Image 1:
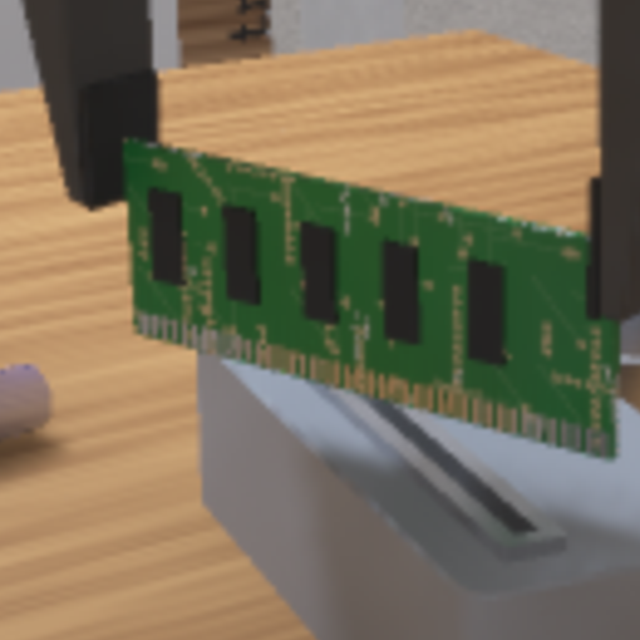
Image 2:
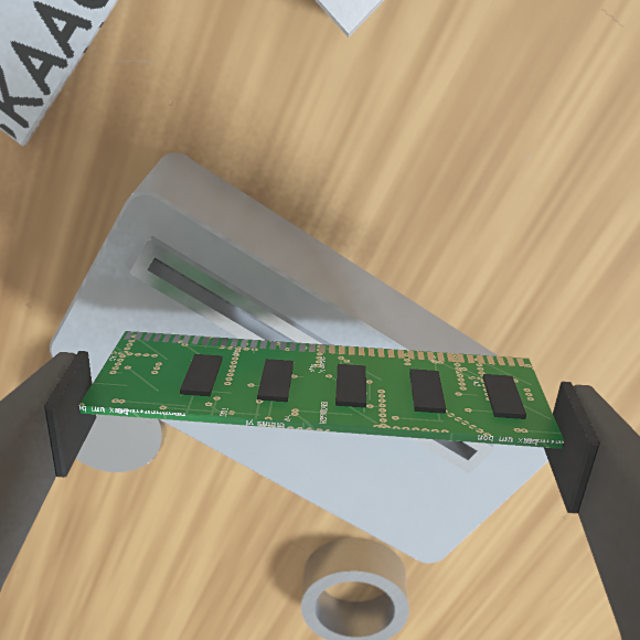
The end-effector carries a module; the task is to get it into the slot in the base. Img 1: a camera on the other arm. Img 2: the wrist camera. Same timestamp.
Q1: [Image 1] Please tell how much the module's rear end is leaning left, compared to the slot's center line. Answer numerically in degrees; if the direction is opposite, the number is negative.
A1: 0.6
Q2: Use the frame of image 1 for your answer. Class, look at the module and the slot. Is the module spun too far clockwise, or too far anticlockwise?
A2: anticlockwise
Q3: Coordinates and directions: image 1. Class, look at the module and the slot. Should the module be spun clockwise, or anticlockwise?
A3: clockwise
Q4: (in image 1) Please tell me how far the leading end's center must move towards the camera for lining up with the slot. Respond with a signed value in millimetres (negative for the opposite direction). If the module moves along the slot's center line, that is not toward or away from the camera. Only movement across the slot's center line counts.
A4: -6
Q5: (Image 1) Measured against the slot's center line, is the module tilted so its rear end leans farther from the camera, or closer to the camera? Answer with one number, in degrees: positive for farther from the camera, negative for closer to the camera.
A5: -1.7
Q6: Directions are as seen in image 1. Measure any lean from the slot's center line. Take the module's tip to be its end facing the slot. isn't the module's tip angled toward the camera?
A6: no
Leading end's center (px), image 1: (360, 392)
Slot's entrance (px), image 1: (399, 420)
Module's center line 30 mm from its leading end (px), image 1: (355, 187)
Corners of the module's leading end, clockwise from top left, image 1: (144, 337), (152, 334), (605, 454), (598, 459)
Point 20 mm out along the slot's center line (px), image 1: (398, 288)
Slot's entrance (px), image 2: (321, 365)
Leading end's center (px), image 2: (324, 347)
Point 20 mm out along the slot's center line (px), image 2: (317, 416)
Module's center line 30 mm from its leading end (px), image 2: (317, 427)
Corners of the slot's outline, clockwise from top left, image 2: (155, 257), (477, 450), (467, 460), (148, 270)
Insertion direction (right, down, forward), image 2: [0.07, -0.51, 0.86]
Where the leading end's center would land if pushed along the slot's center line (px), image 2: (325, 332)
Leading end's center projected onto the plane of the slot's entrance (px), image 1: (361, 437)
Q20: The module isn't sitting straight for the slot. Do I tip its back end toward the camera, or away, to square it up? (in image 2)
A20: Away
